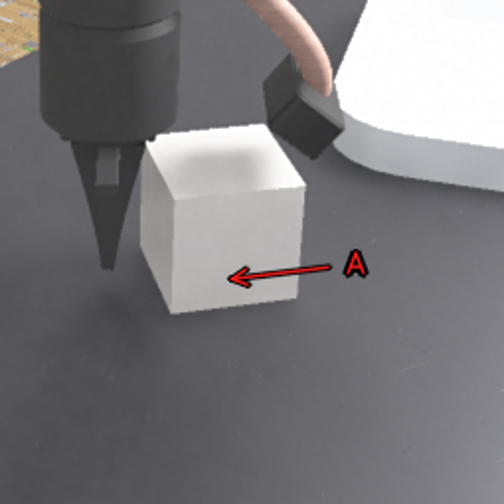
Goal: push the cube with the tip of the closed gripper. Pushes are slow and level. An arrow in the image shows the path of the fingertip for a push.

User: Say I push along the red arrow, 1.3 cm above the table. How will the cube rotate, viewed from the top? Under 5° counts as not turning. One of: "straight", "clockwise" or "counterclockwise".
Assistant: clockwise
